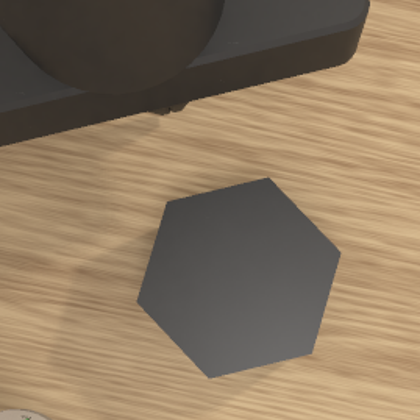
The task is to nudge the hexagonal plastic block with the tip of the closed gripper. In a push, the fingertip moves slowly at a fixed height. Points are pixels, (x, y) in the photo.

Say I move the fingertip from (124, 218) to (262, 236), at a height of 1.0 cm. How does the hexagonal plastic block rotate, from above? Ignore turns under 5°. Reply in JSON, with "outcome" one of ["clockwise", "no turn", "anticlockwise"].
{"outcome": "clockwise"}
